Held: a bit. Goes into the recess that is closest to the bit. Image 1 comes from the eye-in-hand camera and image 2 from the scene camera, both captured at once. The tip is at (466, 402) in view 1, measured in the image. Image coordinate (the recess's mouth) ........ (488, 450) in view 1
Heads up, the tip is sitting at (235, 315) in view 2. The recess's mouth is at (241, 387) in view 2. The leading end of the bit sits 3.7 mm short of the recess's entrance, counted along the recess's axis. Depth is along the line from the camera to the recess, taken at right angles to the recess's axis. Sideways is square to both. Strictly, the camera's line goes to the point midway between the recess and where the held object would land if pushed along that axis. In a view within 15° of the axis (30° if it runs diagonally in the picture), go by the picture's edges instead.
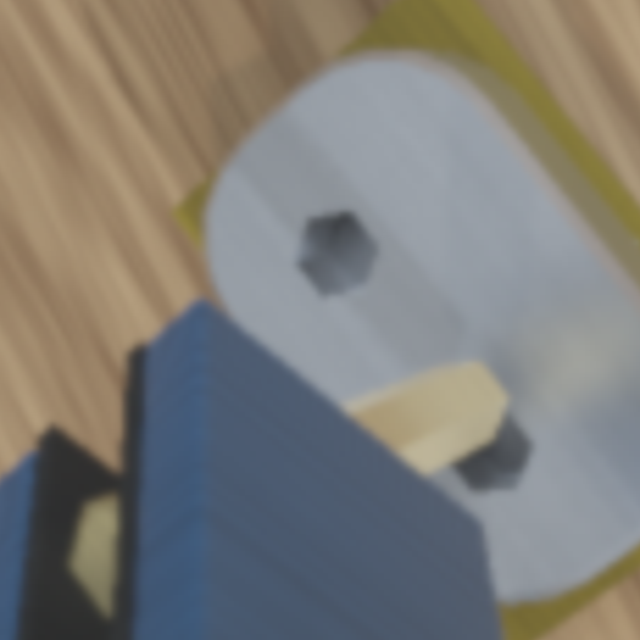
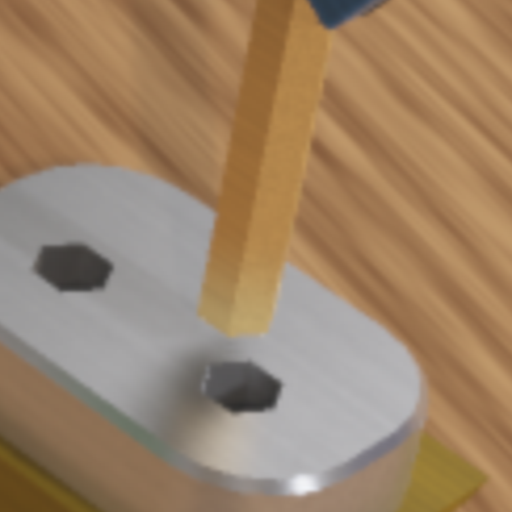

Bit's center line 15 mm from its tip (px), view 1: (393, 435)
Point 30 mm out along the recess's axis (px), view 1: (336, 533)
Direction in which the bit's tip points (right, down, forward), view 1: [0.45, -0.19, 0.87]
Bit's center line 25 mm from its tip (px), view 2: (290, 42)
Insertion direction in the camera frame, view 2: [-0.20, 0.77, 0.61]
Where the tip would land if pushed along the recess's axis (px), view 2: (228, 353)
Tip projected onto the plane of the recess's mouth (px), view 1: (482, 394)
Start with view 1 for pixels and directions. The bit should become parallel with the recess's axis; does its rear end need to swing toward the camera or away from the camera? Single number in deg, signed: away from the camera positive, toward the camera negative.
0
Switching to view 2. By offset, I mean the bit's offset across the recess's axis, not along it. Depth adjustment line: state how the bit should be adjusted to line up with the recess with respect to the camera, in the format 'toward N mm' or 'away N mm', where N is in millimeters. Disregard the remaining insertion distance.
toward 4 mm
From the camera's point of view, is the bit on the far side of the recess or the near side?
The far side
